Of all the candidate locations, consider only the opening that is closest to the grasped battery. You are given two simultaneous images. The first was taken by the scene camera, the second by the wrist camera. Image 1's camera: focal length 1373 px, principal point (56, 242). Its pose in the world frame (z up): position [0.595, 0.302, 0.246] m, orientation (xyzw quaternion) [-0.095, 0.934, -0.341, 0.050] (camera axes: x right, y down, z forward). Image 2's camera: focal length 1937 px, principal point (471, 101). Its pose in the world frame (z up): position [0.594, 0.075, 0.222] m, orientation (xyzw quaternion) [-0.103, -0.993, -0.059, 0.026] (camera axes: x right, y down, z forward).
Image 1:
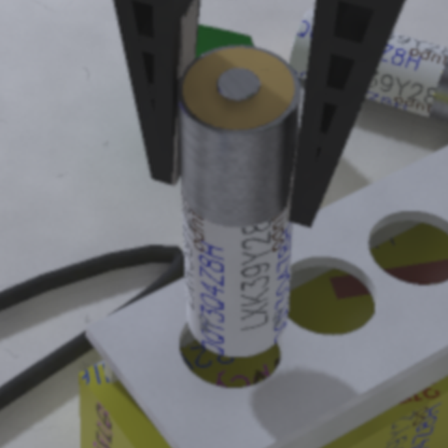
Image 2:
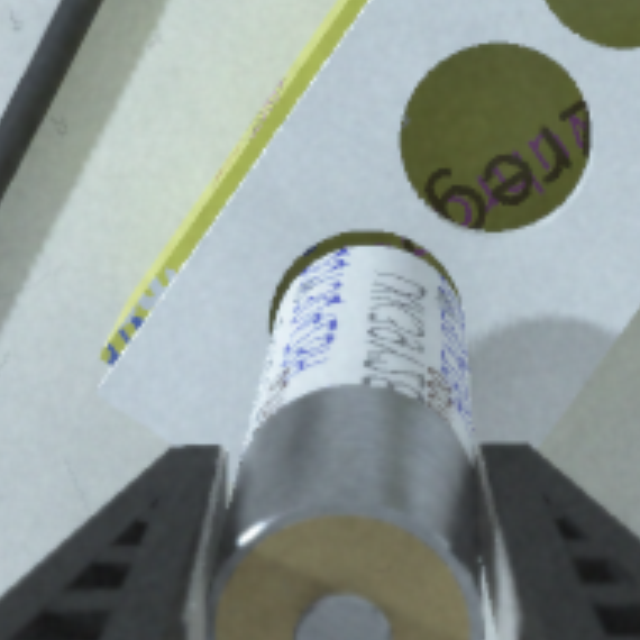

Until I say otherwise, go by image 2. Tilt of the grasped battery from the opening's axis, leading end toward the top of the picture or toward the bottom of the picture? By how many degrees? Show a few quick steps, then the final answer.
Leading end at (370, 336)
50 mm back along its center line: (353, 524)
If it were straight, that would be at (378, 476)
The difference has a component of 48.9 px toward the bottom of the picture
At about 11.57 px/mm, that's 48.9 / 11.57 = 4.2 mm
Its rear end leans asin(4.2 / 50) = 5° that way, so its leading end points toward the top of the picture
Final answer: up, 5°
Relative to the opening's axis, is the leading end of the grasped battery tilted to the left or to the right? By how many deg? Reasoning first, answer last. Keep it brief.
Leading end at (370, 336)
50 mm back along its center line: (353, 524)
If it were straight, that would be at (378, 476)
The difference has a component of 25.6 px to the left
At about 11.94 px/mm, that's 25.6 / 11.94 = 2.1 mm
Its rear end leans asin(2.1 / 50) = 2° that way, so its leading end points to the right
Final answer: right, 2°
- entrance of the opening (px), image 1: (230, 345)
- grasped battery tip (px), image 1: (237, 315)
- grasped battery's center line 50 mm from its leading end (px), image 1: (237, 163)
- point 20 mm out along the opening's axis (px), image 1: (237, 287)
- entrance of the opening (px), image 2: (366, 326)
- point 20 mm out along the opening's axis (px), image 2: (368, 369)
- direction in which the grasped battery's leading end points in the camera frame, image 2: [-0.02, -0.20, 0.98]
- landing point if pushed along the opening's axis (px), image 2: (369, 317)
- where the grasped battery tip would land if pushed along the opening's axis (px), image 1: (233, 342)
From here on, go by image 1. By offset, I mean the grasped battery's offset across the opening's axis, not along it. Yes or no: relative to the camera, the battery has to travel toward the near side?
Yes
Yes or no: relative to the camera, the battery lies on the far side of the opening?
Yes
